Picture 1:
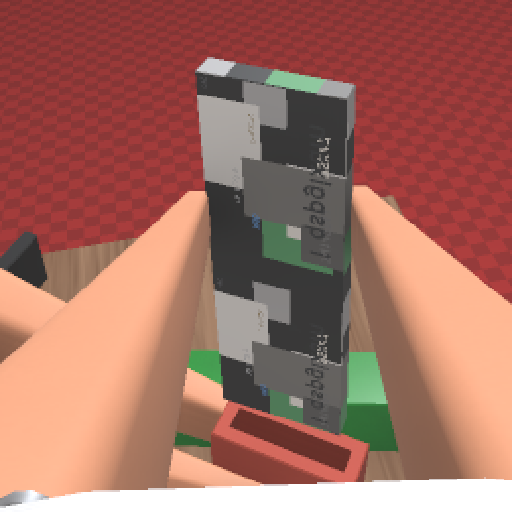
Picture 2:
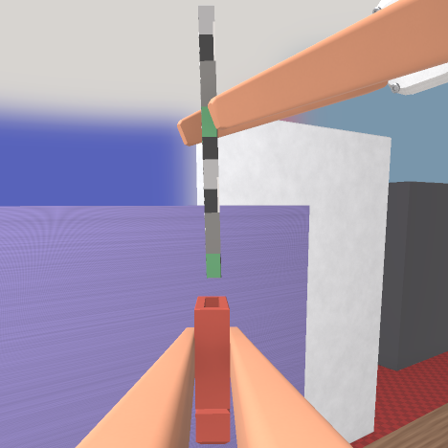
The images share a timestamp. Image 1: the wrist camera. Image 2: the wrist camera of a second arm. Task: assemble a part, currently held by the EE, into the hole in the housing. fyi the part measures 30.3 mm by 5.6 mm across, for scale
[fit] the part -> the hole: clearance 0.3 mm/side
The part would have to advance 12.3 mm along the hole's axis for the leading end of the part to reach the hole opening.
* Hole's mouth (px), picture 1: (290, 438)
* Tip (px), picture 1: (283, 408)
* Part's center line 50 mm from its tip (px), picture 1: (279, 255)
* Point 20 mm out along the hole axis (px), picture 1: (292, 389)
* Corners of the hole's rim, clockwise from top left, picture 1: (239, 407), (351, 450), (343, 472), (229, 427)
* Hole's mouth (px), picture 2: (211, 301)
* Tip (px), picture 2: (213, 273)
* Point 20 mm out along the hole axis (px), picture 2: (211, 254)
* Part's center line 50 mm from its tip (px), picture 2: (209, 148)
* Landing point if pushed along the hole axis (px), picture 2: (213, 302)
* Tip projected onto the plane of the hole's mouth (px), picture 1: (282, 438)

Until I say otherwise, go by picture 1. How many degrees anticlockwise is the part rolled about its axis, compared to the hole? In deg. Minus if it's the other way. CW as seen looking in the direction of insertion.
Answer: 1

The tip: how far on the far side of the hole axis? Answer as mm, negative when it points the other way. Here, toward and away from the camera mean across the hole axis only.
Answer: 0.1

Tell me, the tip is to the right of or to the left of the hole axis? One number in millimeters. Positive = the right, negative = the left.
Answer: -1.9

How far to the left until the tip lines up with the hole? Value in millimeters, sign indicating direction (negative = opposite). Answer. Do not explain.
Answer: -1.9

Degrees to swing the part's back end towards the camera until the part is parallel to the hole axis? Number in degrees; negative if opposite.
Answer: 2

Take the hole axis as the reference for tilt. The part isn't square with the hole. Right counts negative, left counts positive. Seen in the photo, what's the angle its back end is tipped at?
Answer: 3°

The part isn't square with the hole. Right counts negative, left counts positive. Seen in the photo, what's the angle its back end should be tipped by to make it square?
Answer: -3°

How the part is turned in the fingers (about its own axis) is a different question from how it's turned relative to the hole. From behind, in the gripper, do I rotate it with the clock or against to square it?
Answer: against

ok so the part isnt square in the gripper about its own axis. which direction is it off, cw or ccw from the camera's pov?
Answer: cw
